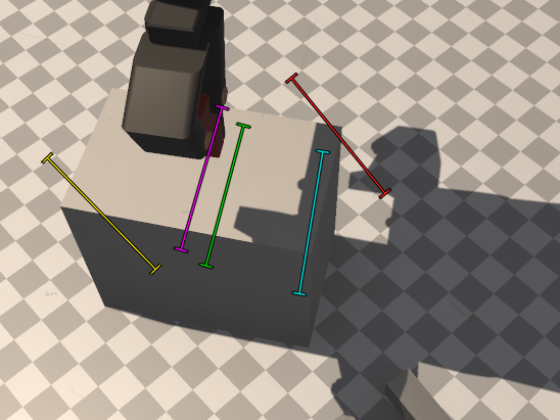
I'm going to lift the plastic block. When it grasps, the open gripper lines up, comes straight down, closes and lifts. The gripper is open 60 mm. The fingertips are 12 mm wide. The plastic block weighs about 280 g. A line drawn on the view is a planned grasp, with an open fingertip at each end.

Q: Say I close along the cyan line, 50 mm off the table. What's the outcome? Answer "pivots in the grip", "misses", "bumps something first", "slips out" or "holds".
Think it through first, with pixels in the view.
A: Open fingertips: (299, 293) and (322, 151)
Way in: clear.
The fingers overlap it by 23 mm from their tips.
Width at the pads: 51 mm
Once gripped, the pads press on it head-on.
Weight: about 280 g
Center of mass: (214, 223), 38 mm horizontally from the middle of where it's gripped
The pads can hold that.
Answer: holds
